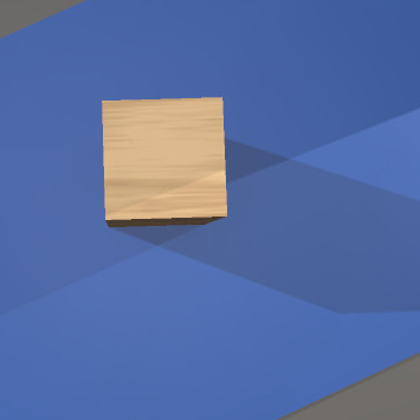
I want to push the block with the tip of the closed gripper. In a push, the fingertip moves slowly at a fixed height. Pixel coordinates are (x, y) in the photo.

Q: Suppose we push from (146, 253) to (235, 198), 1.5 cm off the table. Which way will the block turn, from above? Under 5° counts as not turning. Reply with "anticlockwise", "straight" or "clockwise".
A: anticlockwise
